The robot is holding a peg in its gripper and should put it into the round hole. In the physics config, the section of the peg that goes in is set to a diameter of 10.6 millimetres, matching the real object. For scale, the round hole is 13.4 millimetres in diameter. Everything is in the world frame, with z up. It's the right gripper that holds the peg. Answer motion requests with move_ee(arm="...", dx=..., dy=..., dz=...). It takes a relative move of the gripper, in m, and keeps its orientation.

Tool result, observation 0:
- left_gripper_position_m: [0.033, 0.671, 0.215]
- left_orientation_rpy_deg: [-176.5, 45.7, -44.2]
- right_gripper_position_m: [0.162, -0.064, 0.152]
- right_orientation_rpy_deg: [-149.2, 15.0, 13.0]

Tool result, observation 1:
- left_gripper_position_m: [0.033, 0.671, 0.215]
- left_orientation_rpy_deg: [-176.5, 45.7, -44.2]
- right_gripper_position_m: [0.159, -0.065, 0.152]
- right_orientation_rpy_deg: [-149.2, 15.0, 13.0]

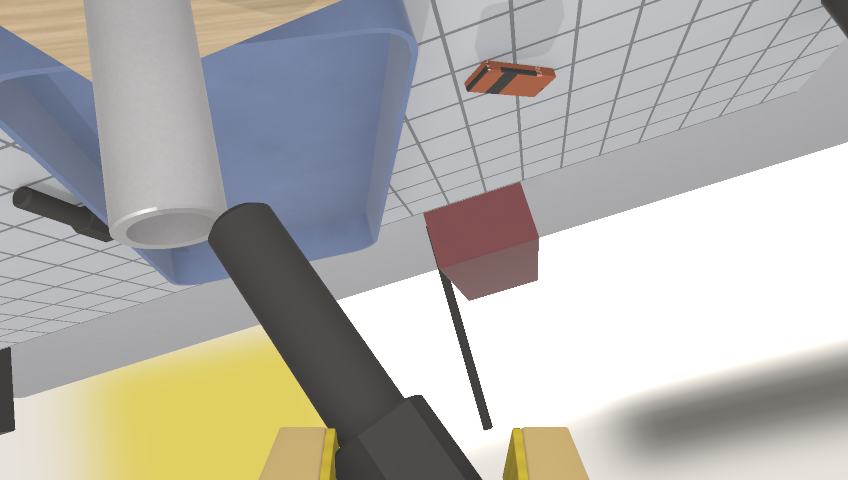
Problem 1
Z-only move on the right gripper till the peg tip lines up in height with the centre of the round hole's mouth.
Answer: move_ee(arm="right", dx=0.000, dy=0.000, dz=-0.003)

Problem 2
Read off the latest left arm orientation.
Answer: [-176.5, 45.7, -44.2]

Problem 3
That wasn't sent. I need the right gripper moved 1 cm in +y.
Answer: move_ee(arm="right", dx=0.000, dy=0.010, dz=0.000)
